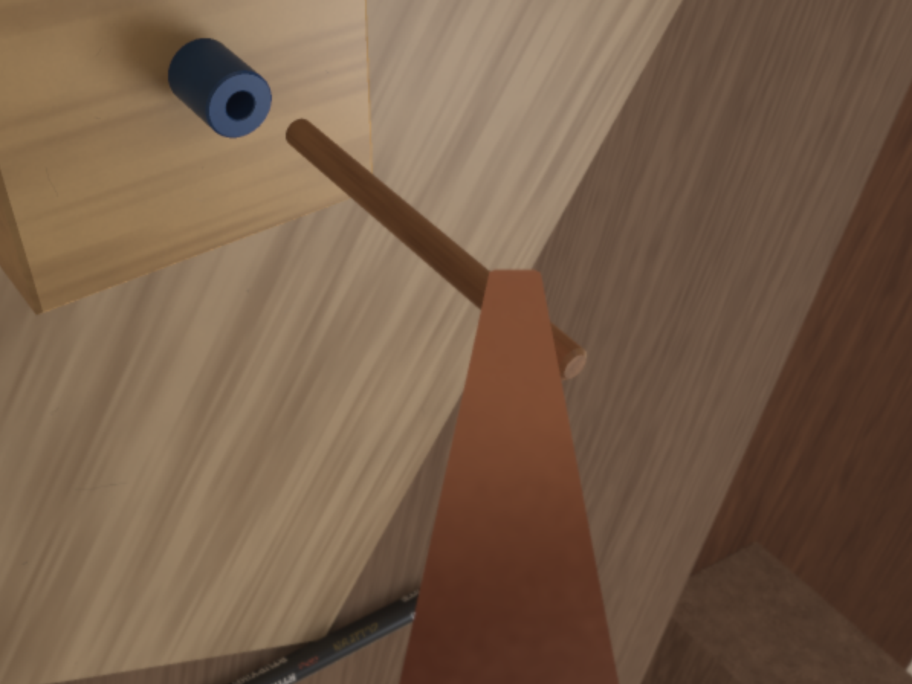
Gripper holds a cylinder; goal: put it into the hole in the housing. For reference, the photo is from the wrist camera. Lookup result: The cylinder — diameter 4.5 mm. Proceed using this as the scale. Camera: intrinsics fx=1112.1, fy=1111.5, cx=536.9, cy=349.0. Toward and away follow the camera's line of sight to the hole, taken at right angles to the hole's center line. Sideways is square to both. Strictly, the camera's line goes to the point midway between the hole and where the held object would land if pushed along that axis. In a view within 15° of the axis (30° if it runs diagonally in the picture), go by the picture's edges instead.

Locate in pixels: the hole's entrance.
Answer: [240, 105]
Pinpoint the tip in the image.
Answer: [296, 130]
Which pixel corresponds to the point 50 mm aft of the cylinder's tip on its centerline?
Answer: [510, 312]
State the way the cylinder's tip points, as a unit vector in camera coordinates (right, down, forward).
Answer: [-0.64, -0.55, 0.54]
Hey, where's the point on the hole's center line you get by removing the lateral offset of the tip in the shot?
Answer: [281, 141]
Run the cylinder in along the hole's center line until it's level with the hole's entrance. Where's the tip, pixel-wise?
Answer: [255, 95]
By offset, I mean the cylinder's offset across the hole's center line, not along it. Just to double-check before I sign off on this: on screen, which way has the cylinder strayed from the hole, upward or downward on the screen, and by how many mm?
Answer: Upward, 2.6 mm
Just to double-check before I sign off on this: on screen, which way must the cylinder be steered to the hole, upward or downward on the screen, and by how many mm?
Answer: Downward, 2.6 mm
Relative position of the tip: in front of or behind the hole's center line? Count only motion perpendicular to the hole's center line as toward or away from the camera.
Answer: Behind
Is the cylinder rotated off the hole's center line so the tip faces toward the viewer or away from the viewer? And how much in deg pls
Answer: 0°
